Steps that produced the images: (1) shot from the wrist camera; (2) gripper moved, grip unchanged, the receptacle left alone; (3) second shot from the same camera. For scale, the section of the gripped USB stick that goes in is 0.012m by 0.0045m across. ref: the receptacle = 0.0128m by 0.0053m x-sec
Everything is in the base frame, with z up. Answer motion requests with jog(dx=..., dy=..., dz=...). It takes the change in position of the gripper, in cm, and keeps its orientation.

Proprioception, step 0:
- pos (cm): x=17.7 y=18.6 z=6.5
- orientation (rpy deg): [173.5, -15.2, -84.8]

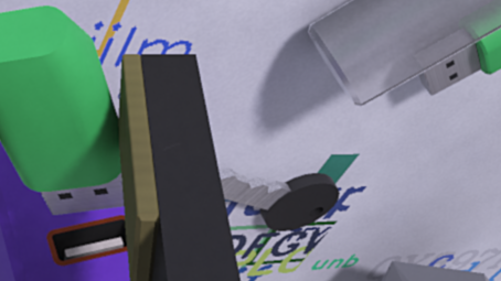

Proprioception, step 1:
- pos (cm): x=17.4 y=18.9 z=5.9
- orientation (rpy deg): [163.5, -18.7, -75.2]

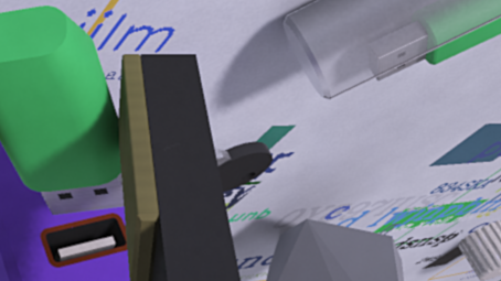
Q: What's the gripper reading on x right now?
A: 17.4 cm
